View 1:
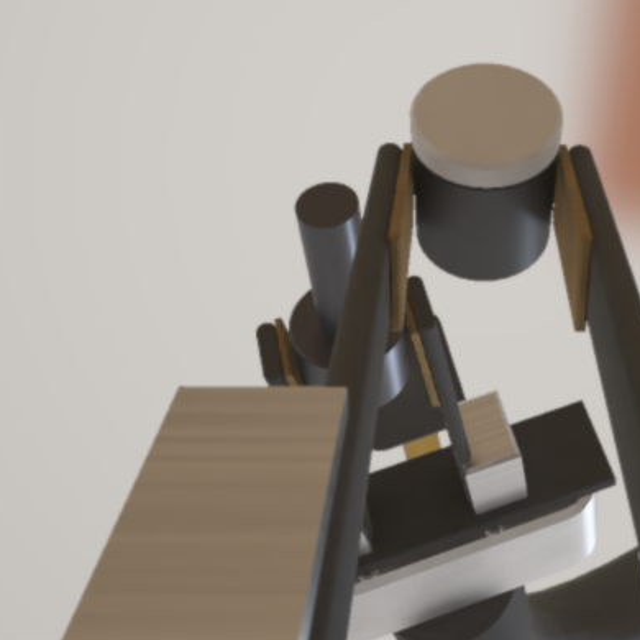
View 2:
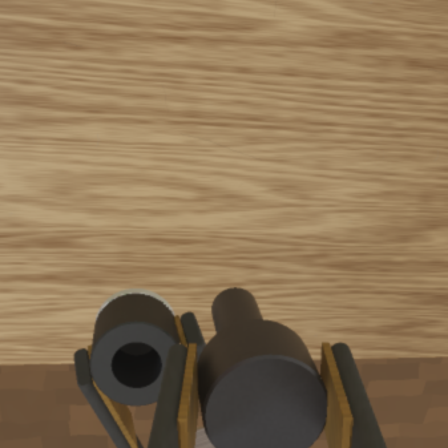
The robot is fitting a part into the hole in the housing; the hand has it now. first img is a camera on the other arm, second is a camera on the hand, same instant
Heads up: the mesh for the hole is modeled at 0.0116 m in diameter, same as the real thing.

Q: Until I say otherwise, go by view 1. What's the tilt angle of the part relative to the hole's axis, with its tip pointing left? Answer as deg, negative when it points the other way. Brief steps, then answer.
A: Tip at x=326, y=204
20 mm back along its center line: x=340, y=281
If it were straight, that would be at x=338, y=277
The difference has a component of 2.0 px right
At about 5.65 px/mm, that's 2.0 / 5.65 = 0.4 mm
Its tail end leans asin(0.4 / 20) = 1° that way, so its tip points left
So: 1

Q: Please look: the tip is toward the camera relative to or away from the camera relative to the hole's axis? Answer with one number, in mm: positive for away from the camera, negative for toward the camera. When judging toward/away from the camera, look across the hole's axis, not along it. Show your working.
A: View 1: tip at x=326, y=204, hole at x=482, y=228
View 2: tip at x=234, y=309, hole at x=136, y=365
Let g be the gap along the axis, d the offset away from view 1's camera, and s the offset to the right in view 1
s ≈ -24.7 mm
In view 1 it looks -3.0 mm out along the axis: 0.63 g - 0.77 d - 0.1 s = -3.0
In view 2 it looks -12.4 mm out along the axis: 0.39 g - 0.89 d + 0.23 s = -12.4
Solving: g = 1.2 mm, d = 8.1 mm
So: 8.1

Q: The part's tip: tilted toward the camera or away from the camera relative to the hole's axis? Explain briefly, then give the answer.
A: Tip at x=326, y=204
20 mm back along its center line: x=340, y=281
If it were straight, that would be at x=338, y=277
The difference has a component of 4.9 px toward the camera
At about 4.56 px/mm, that's 4.9 / 4.56 = 1.1 mm
Its tail end leans asin(1.1 / 20) = 3° that way, so its tip points away from the camera
So: away
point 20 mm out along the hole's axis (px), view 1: x=480, y=300
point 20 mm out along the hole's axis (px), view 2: x=137, y=403
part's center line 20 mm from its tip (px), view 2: x=246, y=346
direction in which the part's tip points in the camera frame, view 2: [-0.12, -0.46, 0.88]
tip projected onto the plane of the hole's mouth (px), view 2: x=233, y=307
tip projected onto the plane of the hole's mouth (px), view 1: x=326, y=200

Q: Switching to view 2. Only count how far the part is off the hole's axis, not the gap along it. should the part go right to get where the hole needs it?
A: no

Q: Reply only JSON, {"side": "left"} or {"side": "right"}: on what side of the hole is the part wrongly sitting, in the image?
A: {"side": "right"}

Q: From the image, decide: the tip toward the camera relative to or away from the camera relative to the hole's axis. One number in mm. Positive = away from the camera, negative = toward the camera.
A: -9.8

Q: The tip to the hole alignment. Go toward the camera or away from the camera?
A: away
